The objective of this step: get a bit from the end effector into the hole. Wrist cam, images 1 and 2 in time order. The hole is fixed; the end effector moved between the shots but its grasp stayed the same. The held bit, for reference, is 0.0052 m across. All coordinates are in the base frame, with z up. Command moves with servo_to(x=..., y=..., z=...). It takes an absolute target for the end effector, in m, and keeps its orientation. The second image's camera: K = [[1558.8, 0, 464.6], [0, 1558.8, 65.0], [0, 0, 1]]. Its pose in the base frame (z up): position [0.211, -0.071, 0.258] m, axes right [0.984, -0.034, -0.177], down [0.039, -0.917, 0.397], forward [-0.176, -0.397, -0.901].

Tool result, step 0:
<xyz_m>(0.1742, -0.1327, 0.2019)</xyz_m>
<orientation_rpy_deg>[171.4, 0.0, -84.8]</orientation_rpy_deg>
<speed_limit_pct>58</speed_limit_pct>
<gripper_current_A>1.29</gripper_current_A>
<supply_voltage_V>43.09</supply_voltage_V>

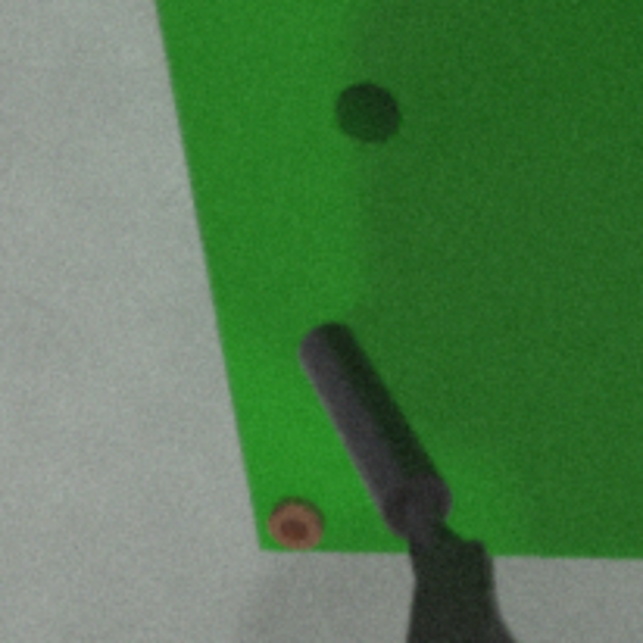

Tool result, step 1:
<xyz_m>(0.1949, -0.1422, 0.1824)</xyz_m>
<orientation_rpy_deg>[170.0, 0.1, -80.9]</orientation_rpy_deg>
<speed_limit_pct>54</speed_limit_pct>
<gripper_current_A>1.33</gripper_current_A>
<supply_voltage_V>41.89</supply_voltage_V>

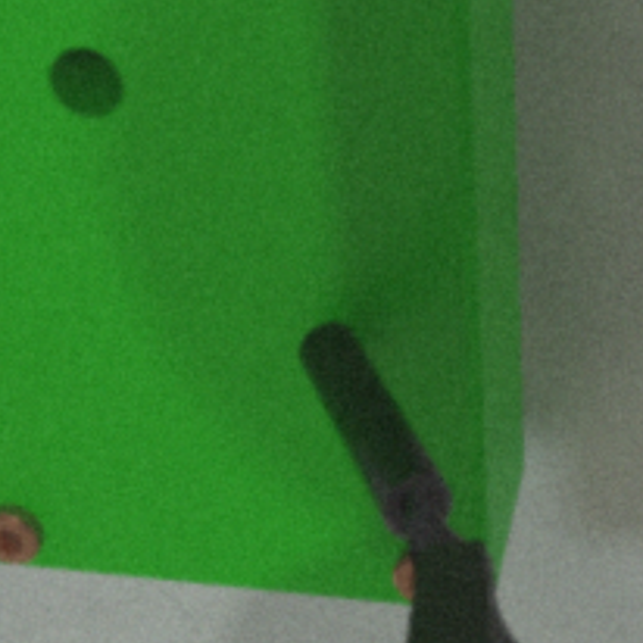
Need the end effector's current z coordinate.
0.1824
